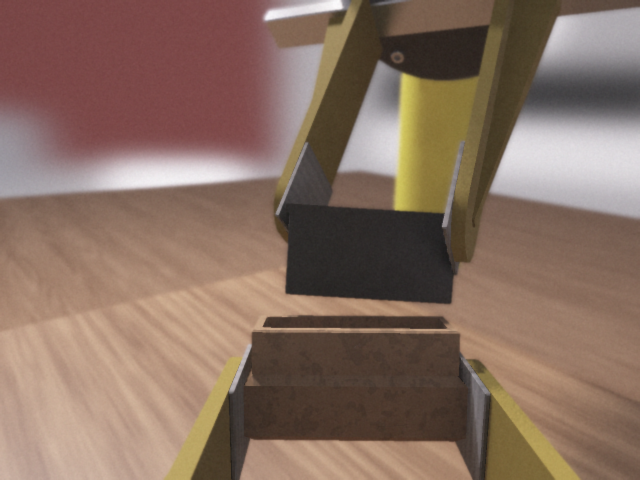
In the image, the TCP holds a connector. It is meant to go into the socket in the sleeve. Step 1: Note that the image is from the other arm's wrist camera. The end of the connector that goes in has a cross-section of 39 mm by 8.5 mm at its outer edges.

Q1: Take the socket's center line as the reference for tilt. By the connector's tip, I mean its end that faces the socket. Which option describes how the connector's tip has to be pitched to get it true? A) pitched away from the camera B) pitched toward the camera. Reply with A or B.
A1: A
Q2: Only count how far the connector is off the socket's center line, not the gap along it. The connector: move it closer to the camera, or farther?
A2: Closer
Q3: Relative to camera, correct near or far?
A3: Near
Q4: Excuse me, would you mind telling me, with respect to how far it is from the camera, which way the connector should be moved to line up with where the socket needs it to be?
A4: Nearer the camera
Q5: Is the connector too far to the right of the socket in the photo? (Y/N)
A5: Y
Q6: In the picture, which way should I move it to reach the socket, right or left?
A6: left
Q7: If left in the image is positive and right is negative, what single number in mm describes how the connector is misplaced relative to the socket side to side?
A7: -3 mm
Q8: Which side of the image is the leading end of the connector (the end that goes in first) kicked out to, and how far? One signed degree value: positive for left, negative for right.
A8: 3°
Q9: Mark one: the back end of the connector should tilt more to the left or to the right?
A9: left
